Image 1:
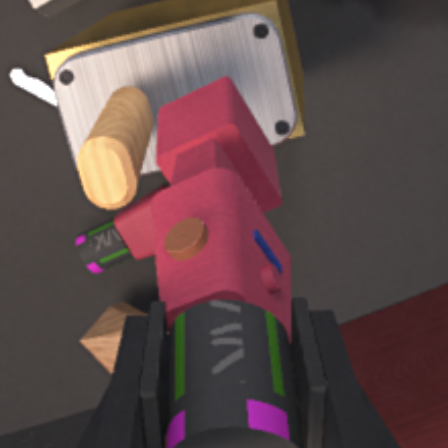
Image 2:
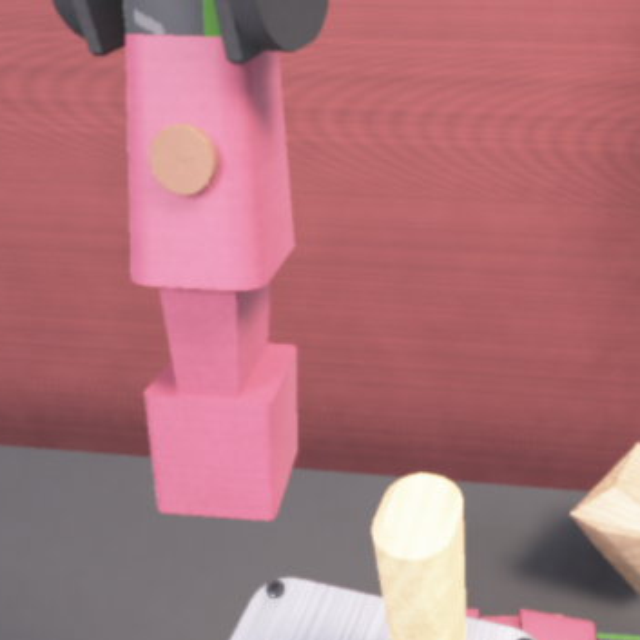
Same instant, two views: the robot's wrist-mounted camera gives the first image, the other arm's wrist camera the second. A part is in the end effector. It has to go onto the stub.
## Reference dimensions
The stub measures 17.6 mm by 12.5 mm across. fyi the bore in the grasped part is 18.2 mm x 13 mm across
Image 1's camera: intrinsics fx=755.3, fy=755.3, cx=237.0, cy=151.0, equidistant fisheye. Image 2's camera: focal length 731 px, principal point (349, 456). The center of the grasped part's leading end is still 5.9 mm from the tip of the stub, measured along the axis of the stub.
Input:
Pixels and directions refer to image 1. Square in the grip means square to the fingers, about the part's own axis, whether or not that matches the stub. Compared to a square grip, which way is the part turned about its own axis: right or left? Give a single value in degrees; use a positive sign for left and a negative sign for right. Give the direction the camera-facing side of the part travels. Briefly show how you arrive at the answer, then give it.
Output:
Across its leading end, its midline runs from (182, 146) to (253, 113)
Square in the fingers, that would run from (177, 131) to (257, 129)
So it's rolled about 27° left
=> 27
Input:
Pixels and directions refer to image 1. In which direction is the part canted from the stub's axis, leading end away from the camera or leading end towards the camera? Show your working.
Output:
If it were straight, the part would be seen about 16° from end-on
It's seen about 33° from end-on
Its tail end leans 33 - 16 = 17° away from the camera, so its leading end points towards the camera
=> towards
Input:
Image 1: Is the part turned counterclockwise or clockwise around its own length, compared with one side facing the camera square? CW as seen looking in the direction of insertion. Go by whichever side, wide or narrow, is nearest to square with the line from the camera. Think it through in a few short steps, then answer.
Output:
Across its leading end, its midline runs from (182, 146) to (253, 113)
Square to the camera, that would run from (177, 132) to (257, 128)
So it's rolled about 26° counterclockwise
=> counterclockwise
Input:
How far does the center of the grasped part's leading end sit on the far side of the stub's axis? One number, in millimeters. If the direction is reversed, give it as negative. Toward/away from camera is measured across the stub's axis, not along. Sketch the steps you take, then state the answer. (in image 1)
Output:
Image 1: leading end at (217, 130), stub at (105, 176)
Image 2: leading end at (232, 478), stub at (416, 505)
Let g be the gap along the axis, d the offset away from image 1's camera, and s the offset to the right in image 1
s ≈ 21.9 mm
In image 1 it looks -17.9 mm out along the axis: 0.35 g + 0.92 d - 0.17 s = -17.9
In image 2 it looks 6.6 mm out along the axis: 0.67 g + 0.51 d + 0.54 s = 6.6
Solving: g = 5.5 mm, d = -17.5 mm
=> -17.5
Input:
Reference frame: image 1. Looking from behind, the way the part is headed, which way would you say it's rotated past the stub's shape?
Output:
Counterclockwise.
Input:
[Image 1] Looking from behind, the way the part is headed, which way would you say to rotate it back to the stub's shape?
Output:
Clockwise.
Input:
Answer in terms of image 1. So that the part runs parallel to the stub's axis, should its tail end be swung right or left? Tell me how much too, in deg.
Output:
left, 5°
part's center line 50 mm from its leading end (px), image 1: (226, 301)
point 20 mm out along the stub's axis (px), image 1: (92, 208)
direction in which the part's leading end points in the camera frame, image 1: [-0.05, -0.57, 0.82]
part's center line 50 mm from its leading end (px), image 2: (212, 125)
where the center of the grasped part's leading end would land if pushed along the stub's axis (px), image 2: (241, 504)
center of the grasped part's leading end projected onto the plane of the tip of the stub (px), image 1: (217, 123)
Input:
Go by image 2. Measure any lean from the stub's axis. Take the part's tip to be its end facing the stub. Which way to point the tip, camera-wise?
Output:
Away from the camera.
